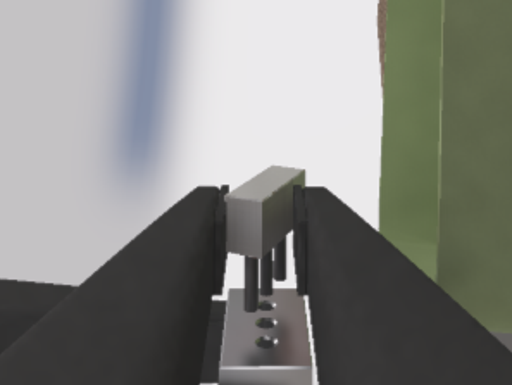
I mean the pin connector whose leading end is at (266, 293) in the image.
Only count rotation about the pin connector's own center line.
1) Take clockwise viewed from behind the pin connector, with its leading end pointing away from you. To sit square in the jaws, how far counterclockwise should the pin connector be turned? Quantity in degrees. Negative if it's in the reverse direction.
25
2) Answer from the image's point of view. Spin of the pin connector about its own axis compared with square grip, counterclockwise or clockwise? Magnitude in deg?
clockwise, 25°
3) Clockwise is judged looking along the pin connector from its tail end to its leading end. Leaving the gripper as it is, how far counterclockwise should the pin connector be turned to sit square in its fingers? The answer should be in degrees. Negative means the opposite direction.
25
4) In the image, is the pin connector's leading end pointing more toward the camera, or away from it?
away
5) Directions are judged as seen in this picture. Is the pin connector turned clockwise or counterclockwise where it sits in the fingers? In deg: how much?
clockwise, 25°
